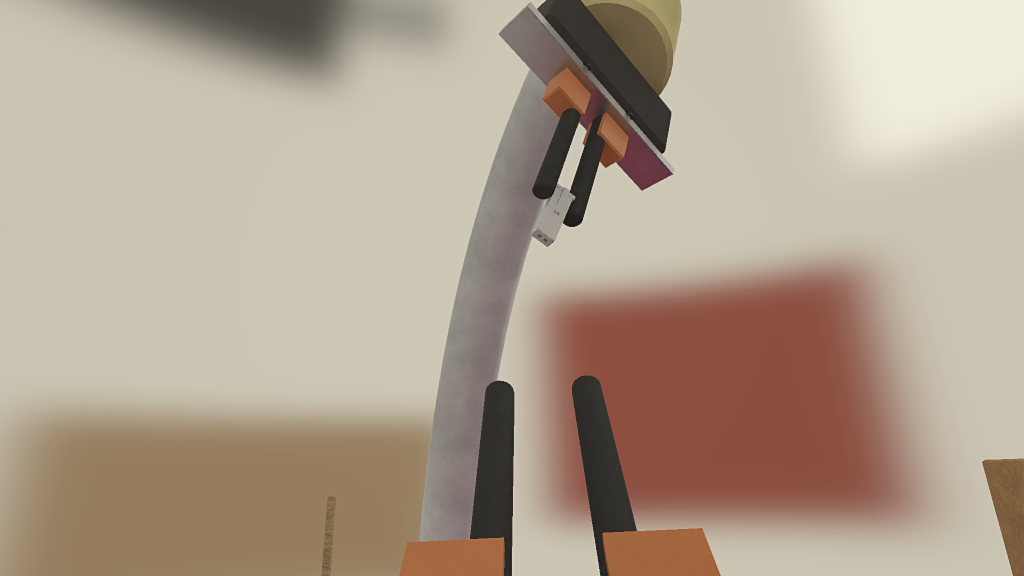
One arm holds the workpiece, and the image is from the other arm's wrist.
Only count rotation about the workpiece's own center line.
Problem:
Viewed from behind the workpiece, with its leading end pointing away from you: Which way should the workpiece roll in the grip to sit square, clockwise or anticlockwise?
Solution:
anticlockwise
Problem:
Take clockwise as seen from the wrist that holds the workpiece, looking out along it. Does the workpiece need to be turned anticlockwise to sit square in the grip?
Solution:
yes
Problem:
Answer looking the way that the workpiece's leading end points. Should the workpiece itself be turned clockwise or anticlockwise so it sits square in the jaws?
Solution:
anticlockwise
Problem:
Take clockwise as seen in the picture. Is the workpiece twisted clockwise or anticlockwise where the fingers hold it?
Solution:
anticlockwise
